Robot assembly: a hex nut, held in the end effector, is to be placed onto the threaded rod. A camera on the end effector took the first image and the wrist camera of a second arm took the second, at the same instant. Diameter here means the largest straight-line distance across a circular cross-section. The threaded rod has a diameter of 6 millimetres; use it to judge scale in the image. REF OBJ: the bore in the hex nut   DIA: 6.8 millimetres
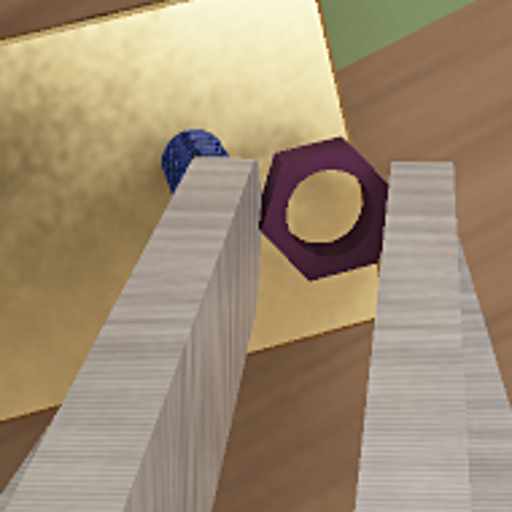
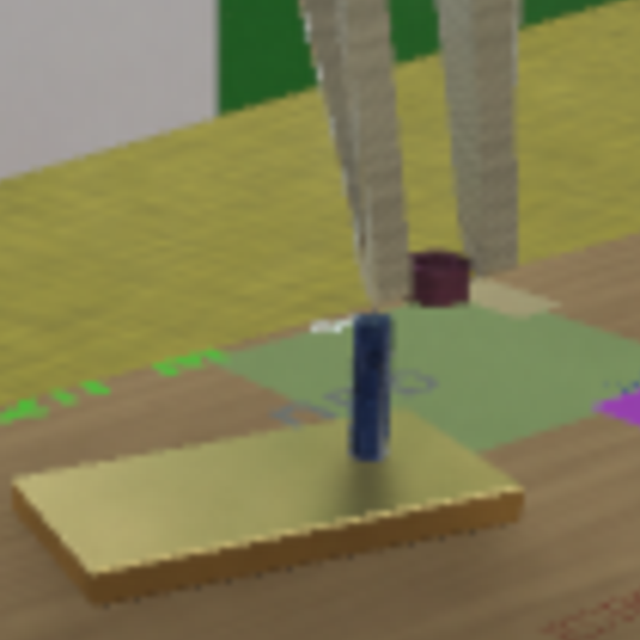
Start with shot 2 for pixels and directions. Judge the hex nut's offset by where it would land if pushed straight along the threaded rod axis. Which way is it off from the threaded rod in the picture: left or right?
Right

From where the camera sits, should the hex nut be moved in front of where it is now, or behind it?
in front

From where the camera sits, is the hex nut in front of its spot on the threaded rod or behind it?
behind

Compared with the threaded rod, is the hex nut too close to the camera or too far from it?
Too far
